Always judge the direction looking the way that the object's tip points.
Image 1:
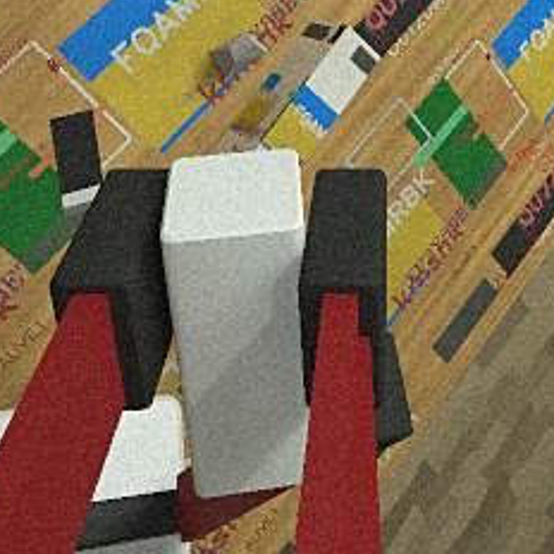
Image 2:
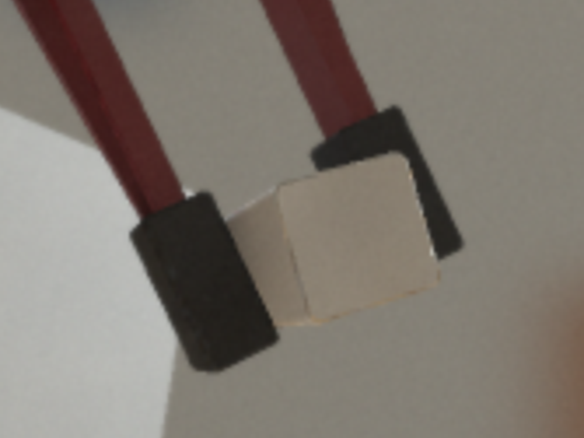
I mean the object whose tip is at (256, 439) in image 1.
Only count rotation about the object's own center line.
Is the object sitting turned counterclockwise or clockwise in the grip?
Counterclockwise
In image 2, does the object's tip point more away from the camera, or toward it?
Toward
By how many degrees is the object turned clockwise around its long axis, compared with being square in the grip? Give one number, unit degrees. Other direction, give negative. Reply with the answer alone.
-9
